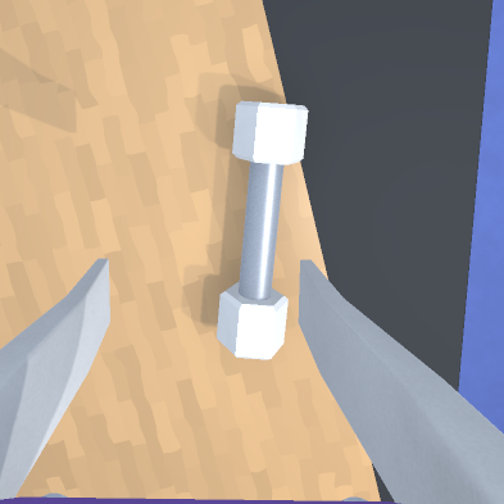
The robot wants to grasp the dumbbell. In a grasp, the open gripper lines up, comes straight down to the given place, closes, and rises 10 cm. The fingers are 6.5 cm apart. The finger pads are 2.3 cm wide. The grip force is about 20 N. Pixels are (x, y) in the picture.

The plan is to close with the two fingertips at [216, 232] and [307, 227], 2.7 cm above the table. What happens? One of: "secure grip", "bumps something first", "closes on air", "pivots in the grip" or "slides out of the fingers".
slides out of the fingers
